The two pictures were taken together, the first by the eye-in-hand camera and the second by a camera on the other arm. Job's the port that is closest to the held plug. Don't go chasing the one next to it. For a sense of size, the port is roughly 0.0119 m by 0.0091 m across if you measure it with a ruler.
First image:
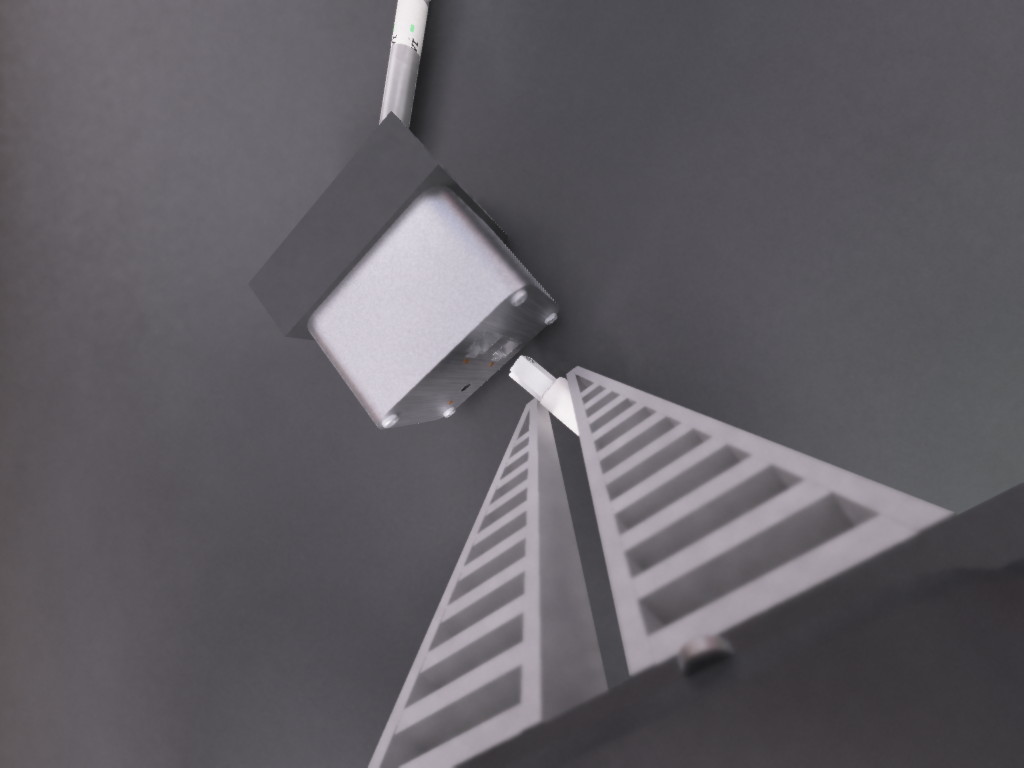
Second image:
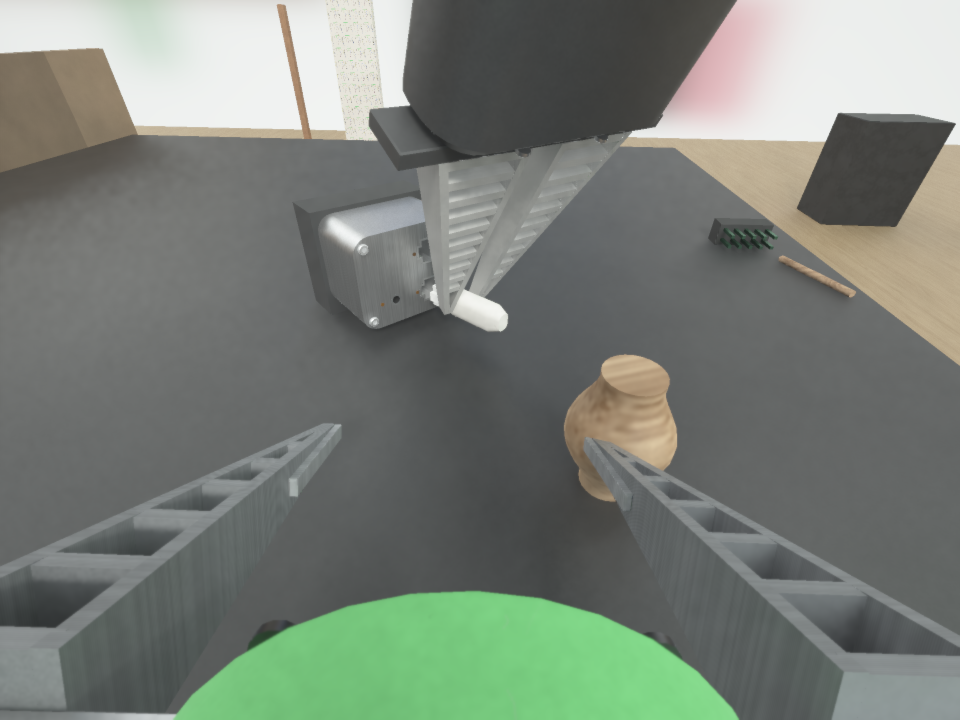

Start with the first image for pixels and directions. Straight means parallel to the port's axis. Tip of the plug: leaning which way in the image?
Left
